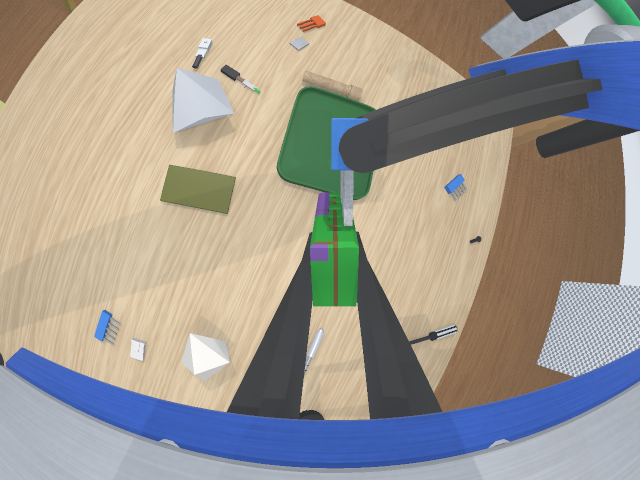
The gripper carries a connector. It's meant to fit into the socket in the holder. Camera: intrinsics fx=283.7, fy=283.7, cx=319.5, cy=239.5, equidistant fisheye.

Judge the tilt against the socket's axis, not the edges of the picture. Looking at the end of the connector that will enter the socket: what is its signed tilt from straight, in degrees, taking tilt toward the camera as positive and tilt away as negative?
3°
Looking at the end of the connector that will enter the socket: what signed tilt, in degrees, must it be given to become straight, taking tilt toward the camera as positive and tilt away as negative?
-3°
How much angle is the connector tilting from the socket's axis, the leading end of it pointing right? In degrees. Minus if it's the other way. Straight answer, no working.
-1
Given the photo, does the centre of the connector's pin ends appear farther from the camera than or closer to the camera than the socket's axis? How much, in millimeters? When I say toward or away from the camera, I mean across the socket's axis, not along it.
Closer, 1.8 mm
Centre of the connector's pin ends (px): x=345, y=208
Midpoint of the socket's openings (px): x=334, y=209
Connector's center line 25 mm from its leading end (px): x=345, y=132
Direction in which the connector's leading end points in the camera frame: [0.02, 0.92, 0.38]
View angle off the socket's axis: 71 degrees
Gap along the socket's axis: 1.0 mm
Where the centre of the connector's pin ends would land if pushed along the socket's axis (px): x=345, y=211
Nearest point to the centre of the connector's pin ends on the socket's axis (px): x=334, y=207
